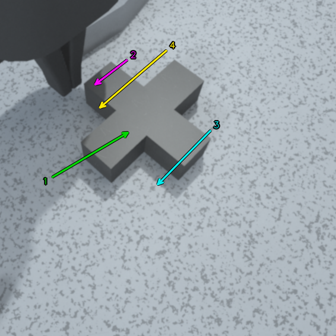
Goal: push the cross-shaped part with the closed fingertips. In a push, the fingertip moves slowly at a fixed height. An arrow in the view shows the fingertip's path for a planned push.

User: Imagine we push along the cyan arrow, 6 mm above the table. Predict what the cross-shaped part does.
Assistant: It slides, and turns clockwise by about 50° (seen from above).
